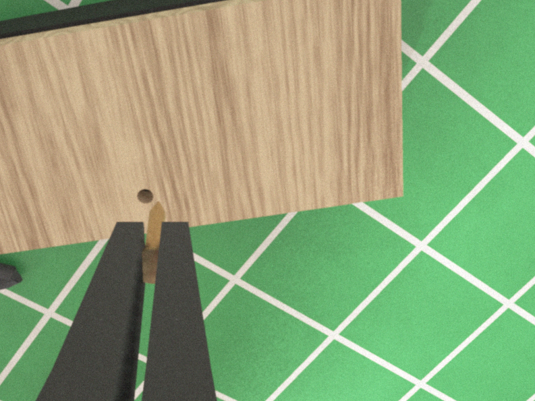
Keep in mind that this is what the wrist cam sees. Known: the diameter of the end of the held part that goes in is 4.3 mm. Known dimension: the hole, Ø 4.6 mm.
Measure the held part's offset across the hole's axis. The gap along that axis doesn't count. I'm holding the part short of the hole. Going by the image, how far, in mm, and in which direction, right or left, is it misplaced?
4 mm, right

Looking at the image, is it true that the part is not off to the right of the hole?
No

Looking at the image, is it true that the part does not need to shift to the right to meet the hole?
Yes

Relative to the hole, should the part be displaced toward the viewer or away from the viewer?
Away from the viewer

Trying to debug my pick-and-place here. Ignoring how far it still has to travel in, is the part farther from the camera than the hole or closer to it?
Closer
